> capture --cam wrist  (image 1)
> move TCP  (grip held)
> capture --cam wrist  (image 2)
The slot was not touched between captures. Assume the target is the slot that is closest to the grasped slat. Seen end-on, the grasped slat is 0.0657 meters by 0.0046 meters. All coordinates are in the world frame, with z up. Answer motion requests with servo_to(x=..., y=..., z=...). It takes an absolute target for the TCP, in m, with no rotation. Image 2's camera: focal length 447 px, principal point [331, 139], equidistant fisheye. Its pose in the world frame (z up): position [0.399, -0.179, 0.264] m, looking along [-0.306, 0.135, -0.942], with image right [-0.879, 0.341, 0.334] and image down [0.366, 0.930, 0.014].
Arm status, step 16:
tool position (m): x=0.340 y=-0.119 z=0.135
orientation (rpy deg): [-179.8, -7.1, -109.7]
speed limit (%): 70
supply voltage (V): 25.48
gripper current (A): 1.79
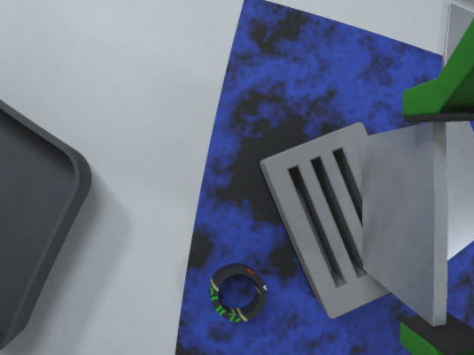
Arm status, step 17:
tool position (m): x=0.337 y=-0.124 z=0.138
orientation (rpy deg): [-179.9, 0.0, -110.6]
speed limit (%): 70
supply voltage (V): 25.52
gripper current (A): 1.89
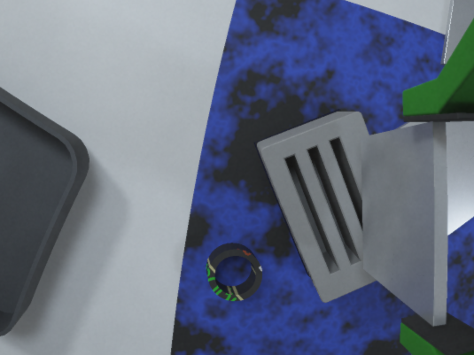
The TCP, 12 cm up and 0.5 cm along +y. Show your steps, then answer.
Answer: Now at x=0.337 y=-0.124 z=0.138
Move by x=0.000 y=0.005 z=0.120
x: 0.337 + 0.000 = 0.337
y: -0.124 + 0.005 = -0.119
z: 0.138 + 0.120 = 0.258
Final answer: servo_to(x=0.337, y=-0.119, z=0.258)
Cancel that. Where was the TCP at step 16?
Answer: x=0.340 y=-0.119 z=0.135
